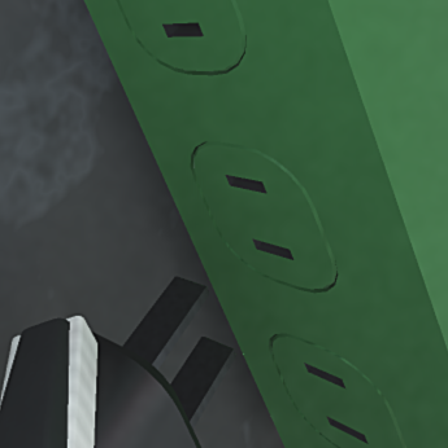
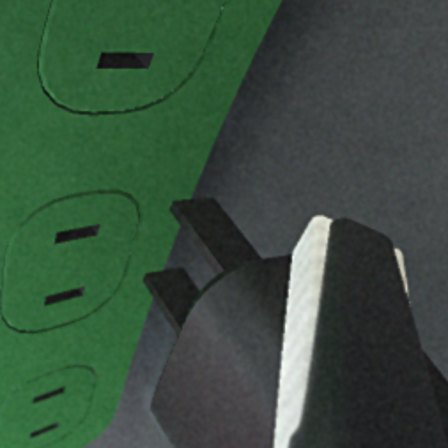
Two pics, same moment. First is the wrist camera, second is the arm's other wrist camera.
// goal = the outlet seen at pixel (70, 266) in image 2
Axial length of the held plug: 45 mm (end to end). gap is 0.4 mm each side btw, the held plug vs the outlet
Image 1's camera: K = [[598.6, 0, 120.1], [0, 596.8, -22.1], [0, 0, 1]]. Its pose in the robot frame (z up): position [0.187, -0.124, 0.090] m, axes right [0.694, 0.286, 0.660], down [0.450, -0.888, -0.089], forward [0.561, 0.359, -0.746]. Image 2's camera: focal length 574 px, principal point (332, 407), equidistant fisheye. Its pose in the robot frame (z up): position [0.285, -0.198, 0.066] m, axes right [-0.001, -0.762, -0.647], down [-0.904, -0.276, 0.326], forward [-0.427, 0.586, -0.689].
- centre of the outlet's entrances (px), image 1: (259, 217)
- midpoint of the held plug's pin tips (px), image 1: (206, 314)
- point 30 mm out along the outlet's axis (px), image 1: (137, 383)
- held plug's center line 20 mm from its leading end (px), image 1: (129, 429)
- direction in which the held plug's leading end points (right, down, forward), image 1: [0.62, -0.42, 0.66]
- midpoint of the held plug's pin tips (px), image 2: (175, 238)
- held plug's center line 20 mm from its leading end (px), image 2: (254, 349)
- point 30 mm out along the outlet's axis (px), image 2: (171, 423)
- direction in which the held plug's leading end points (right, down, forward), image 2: [-0.58, -0.78, 0.23]
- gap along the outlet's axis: 10.7 mm
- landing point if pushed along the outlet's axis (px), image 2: (139, 191)
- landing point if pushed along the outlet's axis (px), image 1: (241, 265)
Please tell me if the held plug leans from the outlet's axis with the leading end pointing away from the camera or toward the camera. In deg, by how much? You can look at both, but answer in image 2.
away, 1°
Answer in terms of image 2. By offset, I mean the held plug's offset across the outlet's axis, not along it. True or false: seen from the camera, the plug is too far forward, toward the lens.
True
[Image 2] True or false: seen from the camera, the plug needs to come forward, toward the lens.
False
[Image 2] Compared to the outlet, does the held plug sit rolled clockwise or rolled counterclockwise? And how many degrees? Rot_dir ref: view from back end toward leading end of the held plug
clockwise, 1°
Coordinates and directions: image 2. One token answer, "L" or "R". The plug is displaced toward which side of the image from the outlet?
R
